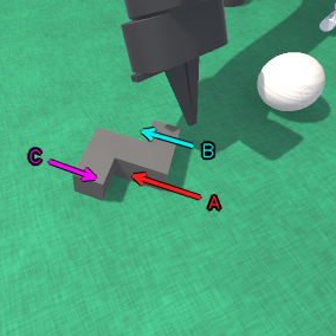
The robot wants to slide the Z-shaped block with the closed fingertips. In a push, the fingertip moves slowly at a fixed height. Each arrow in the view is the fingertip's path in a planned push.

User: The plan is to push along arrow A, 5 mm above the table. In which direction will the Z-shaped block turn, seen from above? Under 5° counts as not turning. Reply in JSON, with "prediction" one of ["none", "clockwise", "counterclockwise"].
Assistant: {"prediction": "clockwise"}
